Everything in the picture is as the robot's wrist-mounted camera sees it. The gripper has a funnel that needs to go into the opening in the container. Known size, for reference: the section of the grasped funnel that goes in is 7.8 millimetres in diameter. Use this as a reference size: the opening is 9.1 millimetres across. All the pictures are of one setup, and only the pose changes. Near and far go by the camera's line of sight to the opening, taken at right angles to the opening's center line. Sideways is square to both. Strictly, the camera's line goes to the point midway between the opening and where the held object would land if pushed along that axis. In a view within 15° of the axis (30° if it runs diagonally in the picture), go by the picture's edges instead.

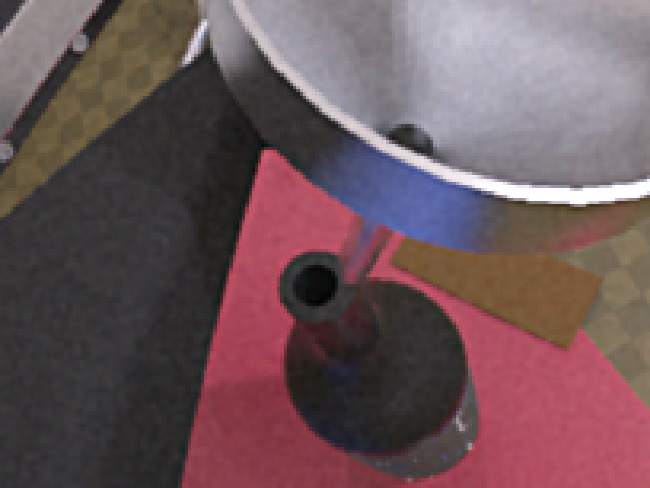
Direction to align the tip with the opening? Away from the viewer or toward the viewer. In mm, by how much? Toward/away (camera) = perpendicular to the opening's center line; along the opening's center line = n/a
6 mm away
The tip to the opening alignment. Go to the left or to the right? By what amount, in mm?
8 mm left
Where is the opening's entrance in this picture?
(315, 285)

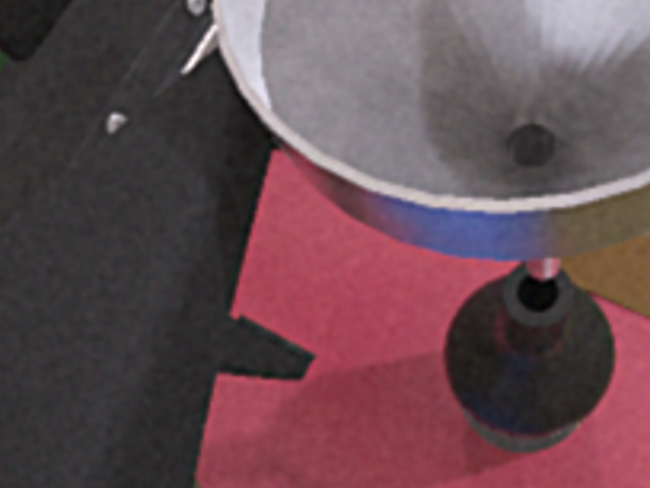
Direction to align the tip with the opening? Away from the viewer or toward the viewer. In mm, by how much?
1 mm away
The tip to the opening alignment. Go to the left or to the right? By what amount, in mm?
0 mm
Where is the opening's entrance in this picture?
(537, 292)

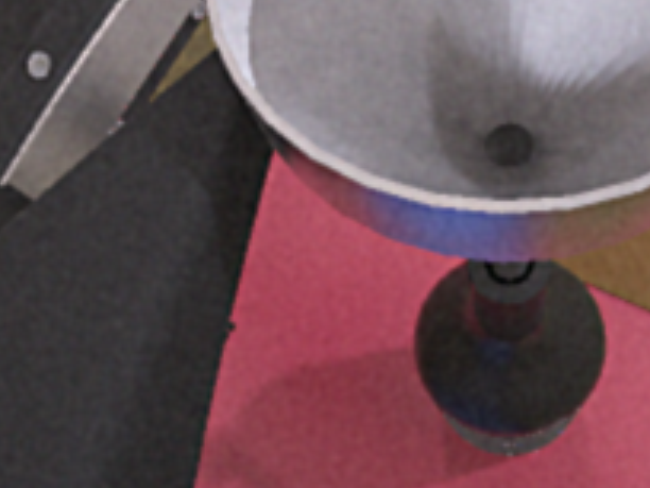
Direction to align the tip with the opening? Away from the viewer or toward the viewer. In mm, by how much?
0 mm
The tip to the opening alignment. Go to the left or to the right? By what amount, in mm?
0 mm
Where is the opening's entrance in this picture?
(509, 262)

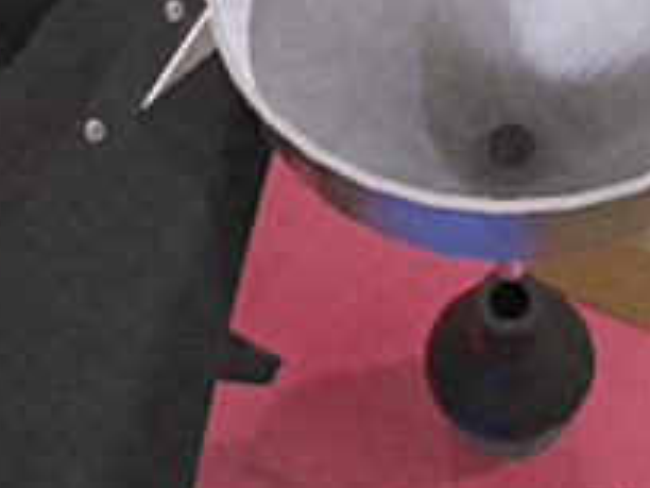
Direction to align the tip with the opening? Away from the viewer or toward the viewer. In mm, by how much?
0 mm
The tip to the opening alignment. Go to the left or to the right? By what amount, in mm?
0 mm
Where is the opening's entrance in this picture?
(509, 300)

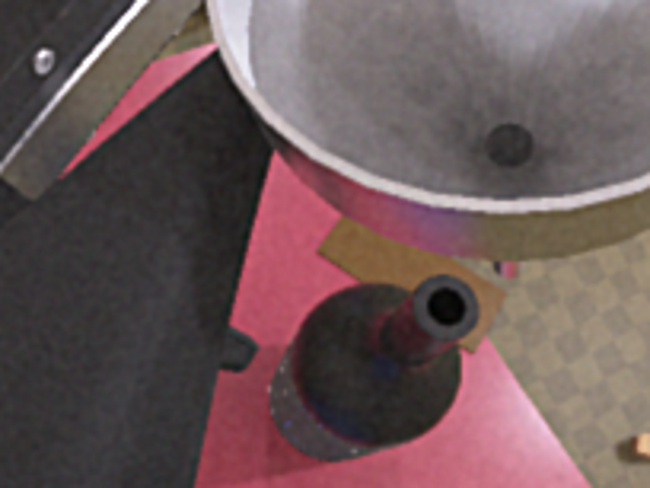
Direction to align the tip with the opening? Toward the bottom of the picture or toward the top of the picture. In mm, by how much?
0 mm
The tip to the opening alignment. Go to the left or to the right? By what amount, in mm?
2 mm left
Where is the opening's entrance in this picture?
(446, 306)

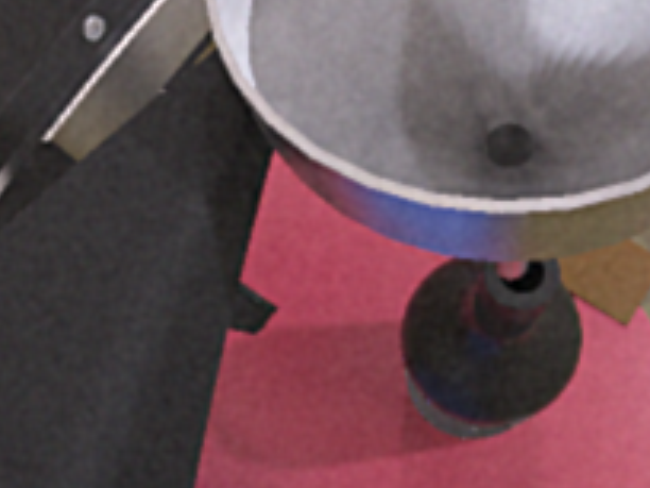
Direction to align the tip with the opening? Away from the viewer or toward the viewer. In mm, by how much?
3 mm away
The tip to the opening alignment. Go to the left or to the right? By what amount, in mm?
3 mm right
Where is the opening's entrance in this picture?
(522, 272)

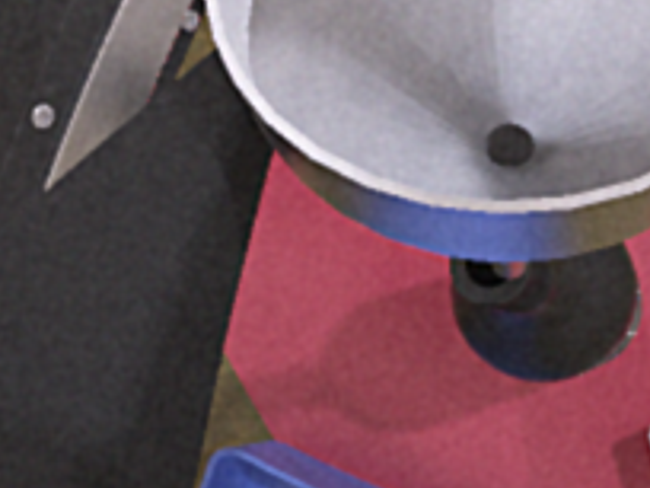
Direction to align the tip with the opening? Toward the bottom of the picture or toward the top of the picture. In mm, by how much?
0 mm
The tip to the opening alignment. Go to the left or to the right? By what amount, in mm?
4 mm left
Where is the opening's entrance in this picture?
(488, 264)

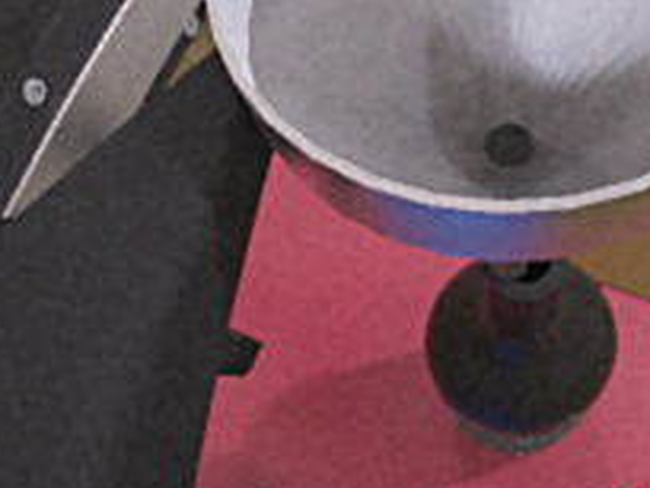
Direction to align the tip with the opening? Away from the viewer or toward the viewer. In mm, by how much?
1 mm away
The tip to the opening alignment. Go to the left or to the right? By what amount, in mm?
3 mm right
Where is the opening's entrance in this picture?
(526, 260)
